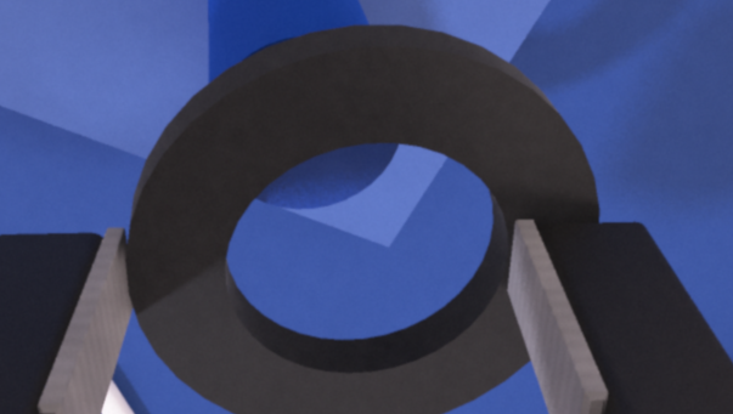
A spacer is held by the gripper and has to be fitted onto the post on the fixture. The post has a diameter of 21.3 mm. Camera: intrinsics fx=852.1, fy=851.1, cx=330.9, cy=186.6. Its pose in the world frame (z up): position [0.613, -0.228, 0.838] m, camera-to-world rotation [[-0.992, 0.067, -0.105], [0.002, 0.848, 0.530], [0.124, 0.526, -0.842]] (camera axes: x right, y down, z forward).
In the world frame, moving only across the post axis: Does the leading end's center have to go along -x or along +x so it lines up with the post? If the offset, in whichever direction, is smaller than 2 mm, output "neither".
+x
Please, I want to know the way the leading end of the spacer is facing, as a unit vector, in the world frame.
[0.00, 0.00, -1.00]
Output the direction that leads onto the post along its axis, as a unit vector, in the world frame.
[0.00, 0.00, -1.00]
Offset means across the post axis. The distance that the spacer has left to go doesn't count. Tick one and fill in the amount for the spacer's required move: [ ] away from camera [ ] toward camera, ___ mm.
Toward camera, 15 mm
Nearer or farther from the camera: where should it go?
nearer
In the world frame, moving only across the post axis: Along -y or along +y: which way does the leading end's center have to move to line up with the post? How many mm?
-y, 14 mm
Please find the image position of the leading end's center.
(360, 237)
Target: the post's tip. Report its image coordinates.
(307, 127)
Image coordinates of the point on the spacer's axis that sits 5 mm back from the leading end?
(367, 262)
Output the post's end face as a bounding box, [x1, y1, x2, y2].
[209, 35, 402, 209]
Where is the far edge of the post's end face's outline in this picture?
(327, 205)
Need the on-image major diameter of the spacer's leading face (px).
454 px
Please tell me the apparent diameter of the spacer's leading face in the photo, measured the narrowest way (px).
368 px
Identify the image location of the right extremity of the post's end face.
(402, 104)
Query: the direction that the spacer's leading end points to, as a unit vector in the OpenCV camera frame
[-0.12, -0.53, 0.84]
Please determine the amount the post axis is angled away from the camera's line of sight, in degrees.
28.4 degrees
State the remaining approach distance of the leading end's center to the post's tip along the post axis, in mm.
2 mm
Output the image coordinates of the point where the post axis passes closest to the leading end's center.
(309, 134)
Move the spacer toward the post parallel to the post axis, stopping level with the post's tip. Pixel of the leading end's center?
(358, 229)
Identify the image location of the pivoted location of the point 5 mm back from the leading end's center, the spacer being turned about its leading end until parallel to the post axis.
(367, 262)
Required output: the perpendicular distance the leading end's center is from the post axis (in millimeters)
15 mm
